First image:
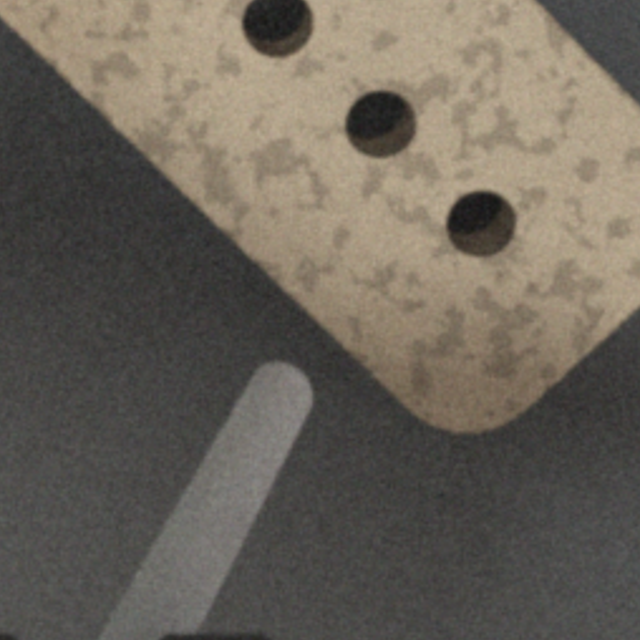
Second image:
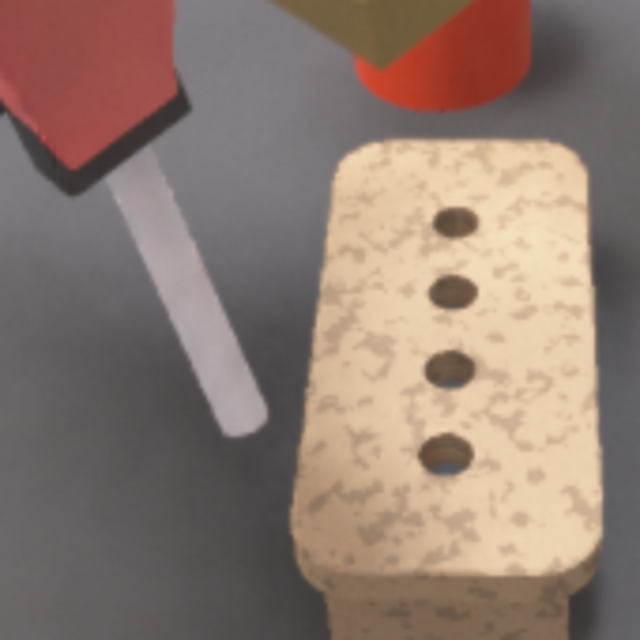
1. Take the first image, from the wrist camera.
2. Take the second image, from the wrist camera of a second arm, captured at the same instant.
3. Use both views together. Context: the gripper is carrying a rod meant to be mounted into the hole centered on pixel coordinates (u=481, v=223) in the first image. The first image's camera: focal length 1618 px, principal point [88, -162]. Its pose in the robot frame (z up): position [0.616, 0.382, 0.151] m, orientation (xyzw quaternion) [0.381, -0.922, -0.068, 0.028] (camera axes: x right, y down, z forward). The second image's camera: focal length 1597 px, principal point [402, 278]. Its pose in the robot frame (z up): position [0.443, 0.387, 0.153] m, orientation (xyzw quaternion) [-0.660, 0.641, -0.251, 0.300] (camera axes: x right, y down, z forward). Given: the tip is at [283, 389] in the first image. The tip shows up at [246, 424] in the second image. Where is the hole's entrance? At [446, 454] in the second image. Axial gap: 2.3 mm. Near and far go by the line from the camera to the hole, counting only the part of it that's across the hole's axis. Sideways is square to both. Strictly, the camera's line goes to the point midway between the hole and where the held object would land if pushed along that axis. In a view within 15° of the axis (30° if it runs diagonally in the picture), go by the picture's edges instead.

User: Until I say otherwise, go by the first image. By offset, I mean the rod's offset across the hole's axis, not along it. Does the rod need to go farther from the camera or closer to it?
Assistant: Closer to the camera, by 6 mm.

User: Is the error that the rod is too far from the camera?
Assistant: Yes

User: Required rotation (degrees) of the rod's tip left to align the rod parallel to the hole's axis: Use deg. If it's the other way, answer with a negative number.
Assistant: +20.5

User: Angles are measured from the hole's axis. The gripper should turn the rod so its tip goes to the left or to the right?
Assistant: So the tip goes to the left.
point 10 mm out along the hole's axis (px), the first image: [511, 271]
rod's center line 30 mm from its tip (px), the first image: [170, 595]
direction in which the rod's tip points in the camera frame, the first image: [0.37, -0.16, 0.92]
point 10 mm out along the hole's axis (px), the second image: [443, 393]
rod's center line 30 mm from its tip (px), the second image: [140, 189]
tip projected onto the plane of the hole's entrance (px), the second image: [249, 437]
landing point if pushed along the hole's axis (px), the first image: [279, 376]

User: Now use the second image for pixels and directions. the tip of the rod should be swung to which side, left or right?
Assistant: left

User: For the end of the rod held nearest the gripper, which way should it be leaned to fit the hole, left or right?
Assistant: right

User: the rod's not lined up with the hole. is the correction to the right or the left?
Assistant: to the right
